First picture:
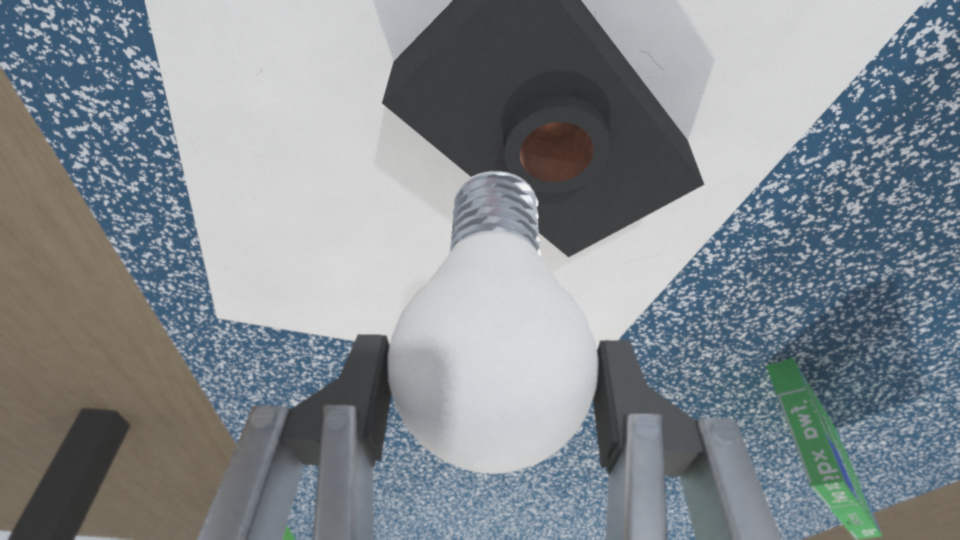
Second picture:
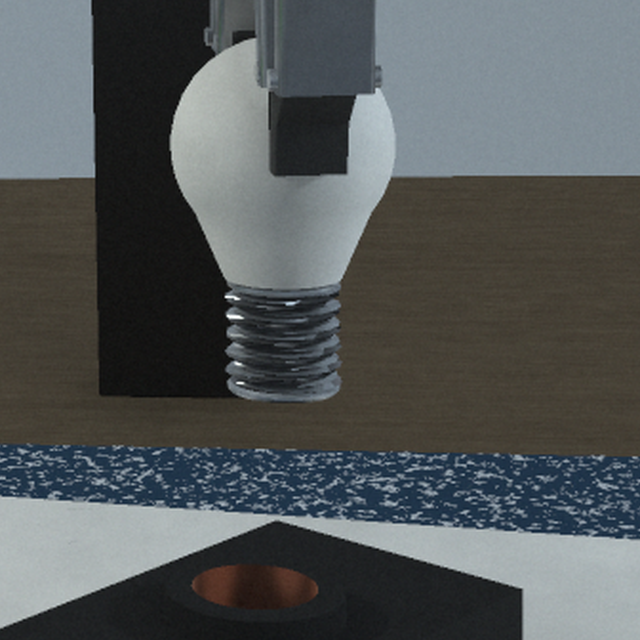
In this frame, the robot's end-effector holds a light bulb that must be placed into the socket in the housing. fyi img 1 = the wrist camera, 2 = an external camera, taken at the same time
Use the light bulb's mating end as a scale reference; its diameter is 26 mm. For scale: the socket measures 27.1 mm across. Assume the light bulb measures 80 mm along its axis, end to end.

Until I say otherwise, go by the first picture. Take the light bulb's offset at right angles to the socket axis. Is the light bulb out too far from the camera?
No
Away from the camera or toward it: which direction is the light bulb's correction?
Away from the camera.
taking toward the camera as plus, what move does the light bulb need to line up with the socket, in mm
-12 mm
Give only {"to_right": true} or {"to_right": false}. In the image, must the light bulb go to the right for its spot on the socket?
{"to_right": true}
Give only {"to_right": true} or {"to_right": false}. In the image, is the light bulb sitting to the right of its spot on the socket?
{"to_right": false}
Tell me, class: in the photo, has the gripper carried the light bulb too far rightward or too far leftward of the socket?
It has carried it too far leftward.
